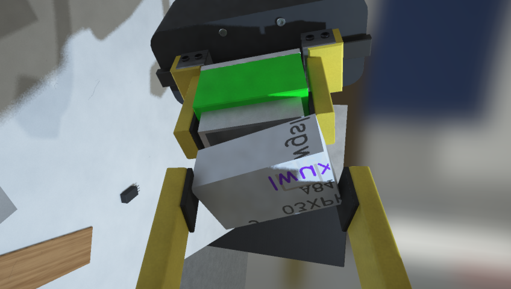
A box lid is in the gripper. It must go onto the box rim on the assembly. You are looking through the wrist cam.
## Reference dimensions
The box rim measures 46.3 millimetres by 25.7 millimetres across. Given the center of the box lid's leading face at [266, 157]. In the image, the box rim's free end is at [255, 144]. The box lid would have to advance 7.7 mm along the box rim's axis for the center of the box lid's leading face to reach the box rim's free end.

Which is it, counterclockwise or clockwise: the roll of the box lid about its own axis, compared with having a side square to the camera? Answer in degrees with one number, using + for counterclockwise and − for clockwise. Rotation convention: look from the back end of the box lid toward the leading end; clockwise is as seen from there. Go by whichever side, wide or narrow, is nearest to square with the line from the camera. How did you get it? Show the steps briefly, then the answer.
Across its leading end, its midline runs from [215, 172] to [324, 140]
Square to the camera, that would run from [208, 158] to [325, 156]
So it's rolled about 20° counterclockwise
=> 20
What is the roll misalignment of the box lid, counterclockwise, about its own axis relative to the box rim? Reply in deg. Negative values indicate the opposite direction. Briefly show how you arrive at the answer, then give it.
Across its leading end, its midline runs from [215, 172] to [324, 140]
Matched to the box rim, that would run from [210, 164] to [326, 149]
So it's rolled about 12° counterclockwise
=> 12
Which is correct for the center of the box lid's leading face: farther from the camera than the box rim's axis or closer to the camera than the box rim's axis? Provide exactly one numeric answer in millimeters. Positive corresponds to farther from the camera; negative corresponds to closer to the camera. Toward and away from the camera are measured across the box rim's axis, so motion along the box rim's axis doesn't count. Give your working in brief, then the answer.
Leading end at [266, 157], box rim at [255, 144]
Gap along the axis ≈ 7.7 mm
Pushed straight on, it lands at [266, 145]
Its miss has a component of 0.4 px farther from the camera
Scale that way ≈ 1.53 px/mm
Offset = 0.4 / 1.53 = 0.3 mm
=> 0.3
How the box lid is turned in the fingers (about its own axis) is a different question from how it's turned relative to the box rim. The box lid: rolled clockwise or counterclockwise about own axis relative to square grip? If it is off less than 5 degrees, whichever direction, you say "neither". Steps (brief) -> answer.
Across its leading end, its midline runs from [215, 172] to [324, 140]
Square in the fingers, that would run from [208, 157] to [325, 157]
So it's rolled about 23° counterclockwise
=> Counterclockwise
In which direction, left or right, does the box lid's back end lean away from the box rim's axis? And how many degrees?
1 degree left
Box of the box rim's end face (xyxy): [197, 115, 308, 169]
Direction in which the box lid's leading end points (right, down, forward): [0.02, -0.68, 0.73]
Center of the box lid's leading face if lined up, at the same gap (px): [255, 157]
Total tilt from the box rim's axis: 3 degrees
